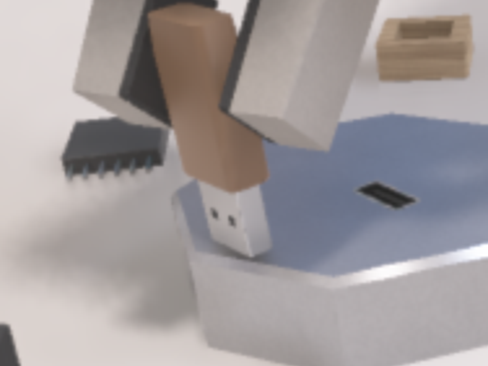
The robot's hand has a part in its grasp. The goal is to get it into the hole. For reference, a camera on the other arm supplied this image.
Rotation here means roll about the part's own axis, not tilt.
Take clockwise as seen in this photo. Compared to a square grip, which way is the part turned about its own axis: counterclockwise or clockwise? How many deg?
Clockwise, 21 degrees

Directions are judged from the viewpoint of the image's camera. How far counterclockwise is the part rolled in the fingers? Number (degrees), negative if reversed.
-21

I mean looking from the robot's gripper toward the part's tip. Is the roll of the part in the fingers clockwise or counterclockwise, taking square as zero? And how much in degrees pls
Clockwise, 21 degrees

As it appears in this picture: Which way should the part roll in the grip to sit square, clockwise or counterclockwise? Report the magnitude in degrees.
Counterclockwise, 21 degrees
